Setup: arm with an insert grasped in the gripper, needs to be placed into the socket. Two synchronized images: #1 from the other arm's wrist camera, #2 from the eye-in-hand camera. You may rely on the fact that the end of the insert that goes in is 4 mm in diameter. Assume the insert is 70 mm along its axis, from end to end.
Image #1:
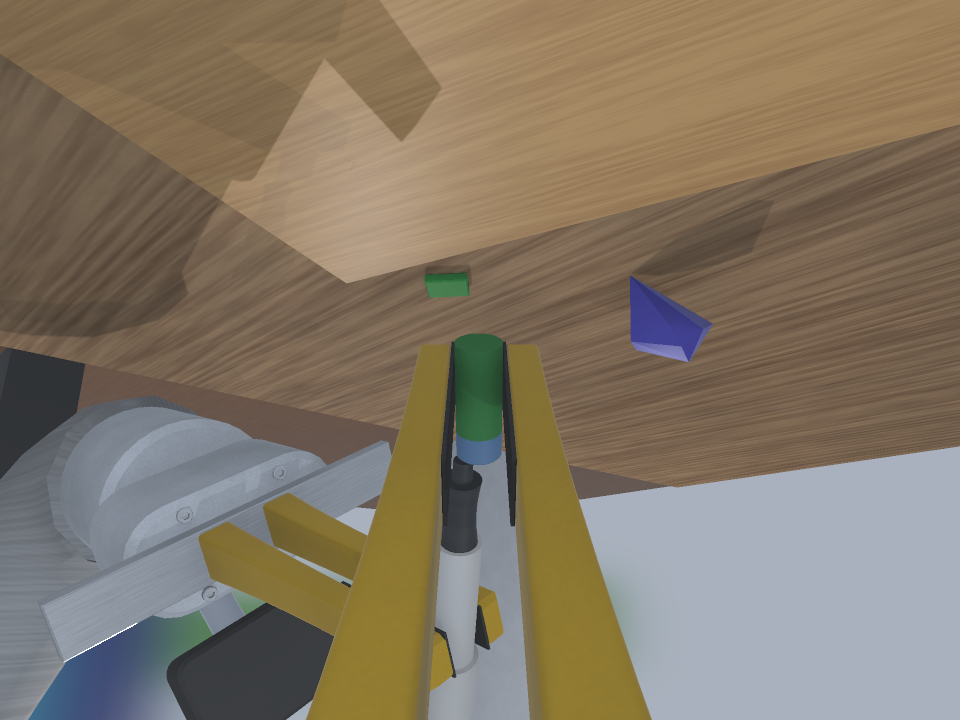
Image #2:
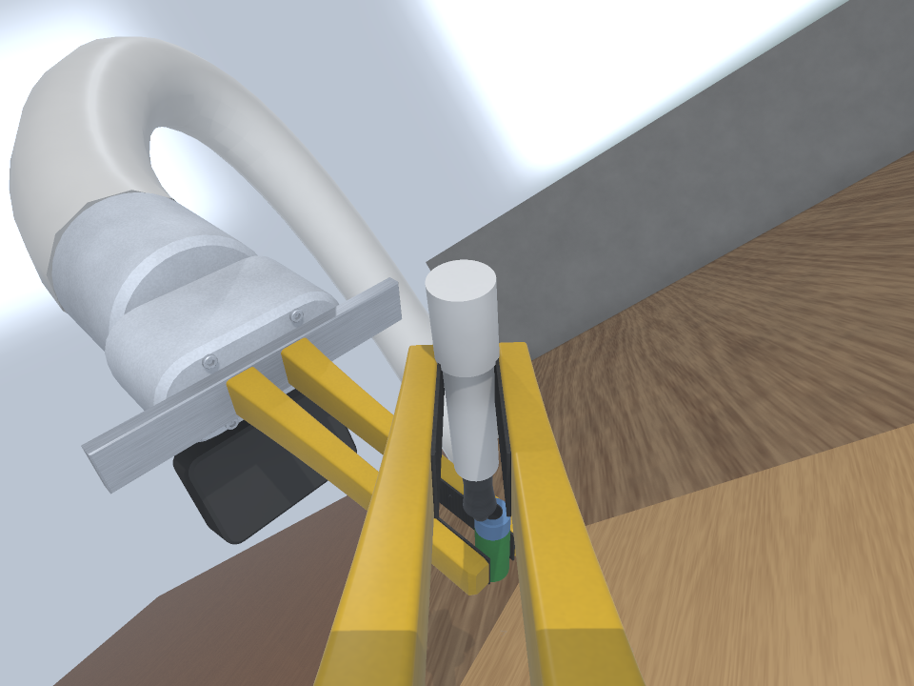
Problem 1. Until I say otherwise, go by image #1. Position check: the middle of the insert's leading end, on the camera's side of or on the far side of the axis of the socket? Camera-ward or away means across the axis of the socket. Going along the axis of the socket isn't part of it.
Camera's side
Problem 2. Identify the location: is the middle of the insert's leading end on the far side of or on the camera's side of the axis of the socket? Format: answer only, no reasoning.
Camera's side
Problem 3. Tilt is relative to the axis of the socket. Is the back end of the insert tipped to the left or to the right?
left
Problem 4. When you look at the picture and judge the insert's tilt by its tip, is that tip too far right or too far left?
The tip is too far right.
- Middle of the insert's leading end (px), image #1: [463, 459]
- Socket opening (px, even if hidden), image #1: [478, 453]
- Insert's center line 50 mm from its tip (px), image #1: [452, 645]
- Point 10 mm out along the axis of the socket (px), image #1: [479, 495]
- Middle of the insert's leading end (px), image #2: [480, 514]
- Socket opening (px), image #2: [492, 511]
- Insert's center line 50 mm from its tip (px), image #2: [467, 364]
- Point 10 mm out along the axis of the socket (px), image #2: [492, 484]
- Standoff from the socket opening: 1 mm
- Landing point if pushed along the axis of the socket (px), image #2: [480, 516]
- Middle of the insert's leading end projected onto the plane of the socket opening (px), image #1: [463, 456]
